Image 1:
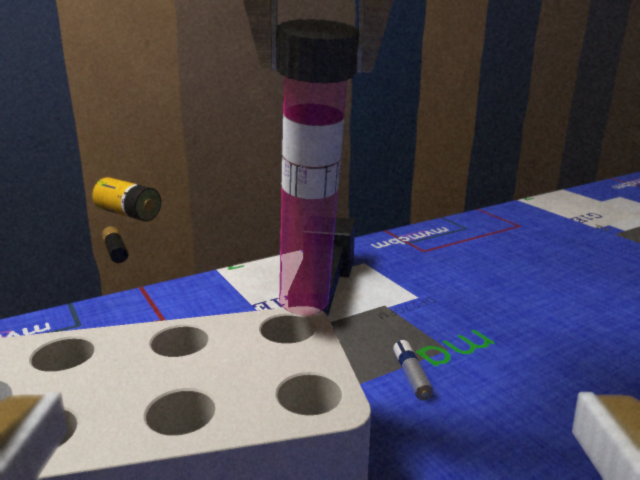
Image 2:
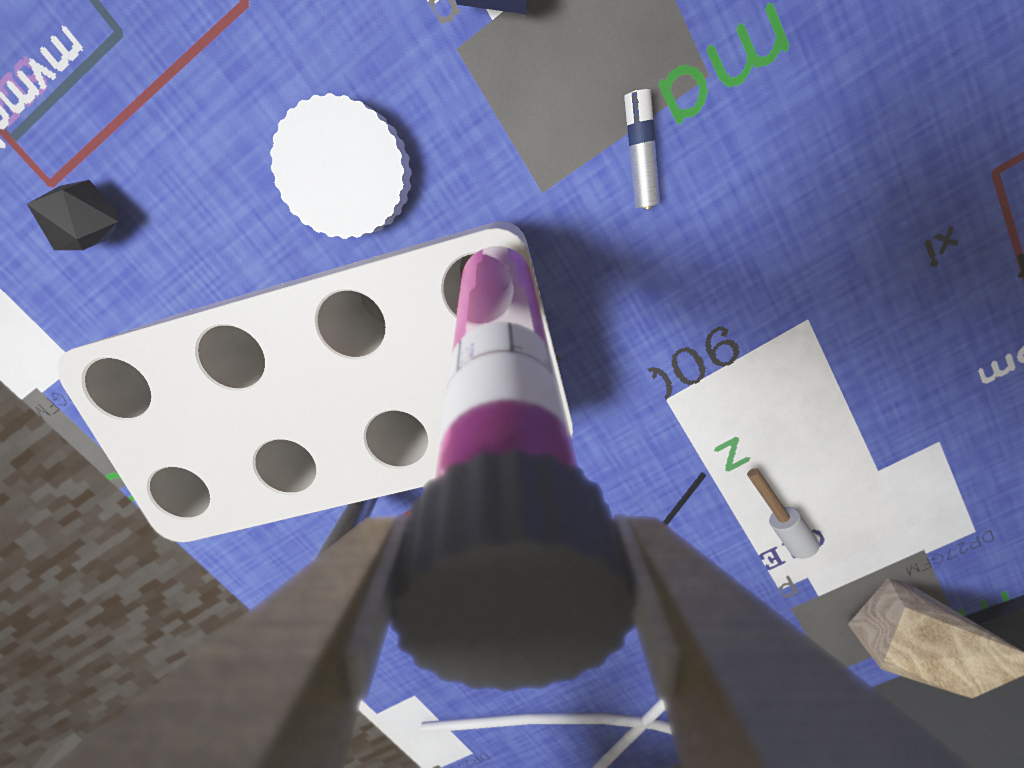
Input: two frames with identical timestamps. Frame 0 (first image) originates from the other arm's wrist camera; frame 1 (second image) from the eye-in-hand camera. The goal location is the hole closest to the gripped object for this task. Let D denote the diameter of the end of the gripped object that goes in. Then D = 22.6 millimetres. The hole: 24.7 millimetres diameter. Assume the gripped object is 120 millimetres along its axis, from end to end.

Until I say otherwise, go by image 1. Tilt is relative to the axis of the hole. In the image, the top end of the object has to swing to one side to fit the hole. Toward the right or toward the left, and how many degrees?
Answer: Toward the left, 2°

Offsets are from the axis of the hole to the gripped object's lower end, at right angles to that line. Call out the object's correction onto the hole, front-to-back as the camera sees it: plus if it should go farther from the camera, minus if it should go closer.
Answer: -4.6 mm

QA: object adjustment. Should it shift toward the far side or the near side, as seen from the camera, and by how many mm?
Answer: Near side, 4.6 mm

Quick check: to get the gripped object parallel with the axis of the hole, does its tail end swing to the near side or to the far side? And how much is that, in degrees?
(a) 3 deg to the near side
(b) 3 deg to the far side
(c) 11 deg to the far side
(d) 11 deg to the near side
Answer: c

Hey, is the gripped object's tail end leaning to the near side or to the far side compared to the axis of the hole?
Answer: near side
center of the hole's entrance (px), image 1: (287, 327)
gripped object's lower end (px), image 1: (303, 300)
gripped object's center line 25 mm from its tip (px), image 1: (306, 256)
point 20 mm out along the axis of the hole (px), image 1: (287, 288)
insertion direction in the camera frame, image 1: [-0.01, 0.92, 0.39]
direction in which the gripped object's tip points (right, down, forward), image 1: [-0.06, 0.84, 0.55]
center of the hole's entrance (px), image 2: (478, 290)
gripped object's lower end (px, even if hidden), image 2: (496, 279)
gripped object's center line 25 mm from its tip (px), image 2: (498, 309)
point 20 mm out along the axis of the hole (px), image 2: (473, 301)
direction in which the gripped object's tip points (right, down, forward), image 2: [-0.04, -0.51, 0.86]
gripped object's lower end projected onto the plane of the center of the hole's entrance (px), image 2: (498, 274)
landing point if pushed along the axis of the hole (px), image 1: (303, 322)

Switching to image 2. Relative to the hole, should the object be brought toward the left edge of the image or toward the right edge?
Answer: It should be brought toward the left edge.
